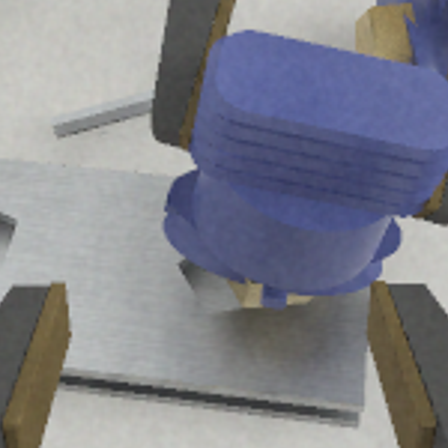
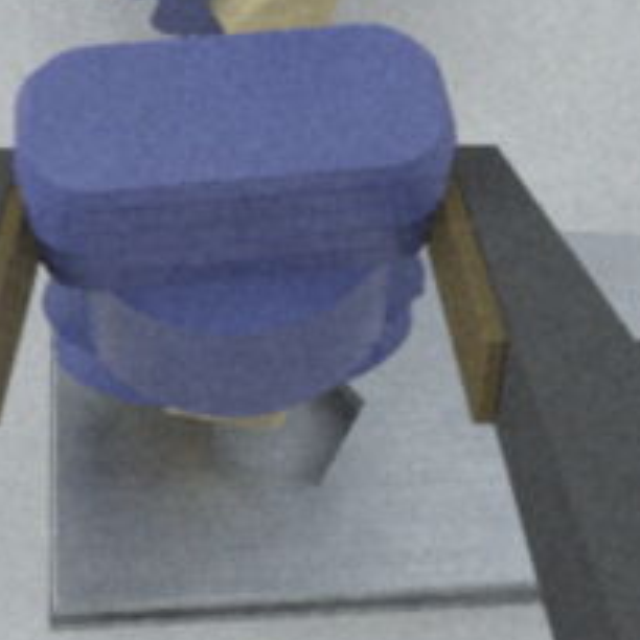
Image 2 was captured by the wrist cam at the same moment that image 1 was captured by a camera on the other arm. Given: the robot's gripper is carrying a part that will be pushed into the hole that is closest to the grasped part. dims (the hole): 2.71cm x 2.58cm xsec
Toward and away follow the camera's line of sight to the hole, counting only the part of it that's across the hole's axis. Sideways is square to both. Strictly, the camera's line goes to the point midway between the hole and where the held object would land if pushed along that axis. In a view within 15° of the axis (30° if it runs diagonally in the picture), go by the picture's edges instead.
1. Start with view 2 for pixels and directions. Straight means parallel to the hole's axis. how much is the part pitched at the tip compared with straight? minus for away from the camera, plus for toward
-5°
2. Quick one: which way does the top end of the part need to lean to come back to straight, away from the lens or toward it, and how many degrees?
Away from the lens, 5°
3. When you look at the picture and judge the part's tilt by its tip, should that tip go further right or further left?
The tip should go further left.
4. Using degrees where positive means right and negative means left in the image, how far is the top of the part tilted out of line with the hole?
-9°
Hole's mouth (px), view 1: (231, 270)
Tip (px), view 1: (265, 266)
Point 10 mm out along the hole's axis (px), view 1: (231, 249)
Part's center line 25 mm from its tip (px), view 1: (288, 209)
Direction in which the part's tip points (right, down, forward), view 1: [-0.16, 0.51, 0.85]
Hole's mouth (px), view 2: (281, 403)
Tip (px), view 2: (235, 356)
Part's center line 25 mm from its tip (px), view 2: (234, 277)
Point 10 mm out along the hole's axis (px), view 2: (294, 377)
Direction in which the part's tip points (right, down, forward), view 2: [0.00, 0.61, 0.80]
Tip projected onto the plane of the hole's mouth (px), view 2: (224, 382)
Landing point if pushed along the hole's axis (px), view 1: (264, 286)
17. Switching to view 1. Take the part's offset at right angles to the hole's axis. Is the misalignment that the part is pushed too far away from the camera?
No
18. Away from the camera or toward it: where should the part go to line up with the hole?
Away from it
